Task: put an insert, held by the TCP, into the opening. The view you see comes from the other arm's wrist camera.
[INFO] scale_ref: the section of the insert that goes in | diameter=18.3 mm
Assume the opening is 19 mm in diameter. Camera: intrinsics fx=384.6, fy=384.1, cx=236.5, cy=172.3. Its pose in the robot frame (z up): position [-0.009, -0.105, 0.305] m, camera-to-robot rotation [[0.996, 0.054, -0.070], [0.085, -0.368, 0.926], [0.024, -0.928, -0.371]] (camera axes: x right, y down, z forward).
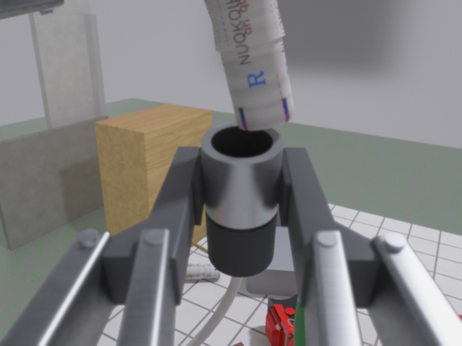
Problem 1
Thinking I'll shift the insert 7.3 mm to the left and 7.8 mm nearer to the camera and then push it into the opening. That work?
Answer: No. Tilt the insert's back end 13.8° to the right and 11.7° nearer to the camera, pivoting on its leading end. Then make that move, and guide it straight in.

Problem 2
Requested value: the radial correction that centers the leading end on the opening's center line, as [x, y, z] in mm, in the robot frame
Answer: [-7.0, -7.8, -2.0]

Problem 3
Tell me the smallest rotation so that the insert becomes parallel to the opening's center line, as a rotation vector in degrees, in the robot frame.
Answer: [11, 14, 4]

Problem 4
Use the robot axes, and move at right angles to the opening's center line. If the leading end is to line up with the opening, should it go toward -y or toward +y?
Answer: -y

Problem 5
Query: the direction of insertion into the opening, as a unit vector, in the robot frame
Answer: [0.00, 0.25, -0.97]
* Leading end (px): (266, 120)
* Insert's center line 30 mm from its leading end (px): (245, 20)
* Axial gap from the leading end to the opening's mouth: 3.1 mm
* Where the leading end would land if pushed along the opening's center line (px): (265, 128)
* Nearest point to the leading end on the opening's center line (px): (242, 132)
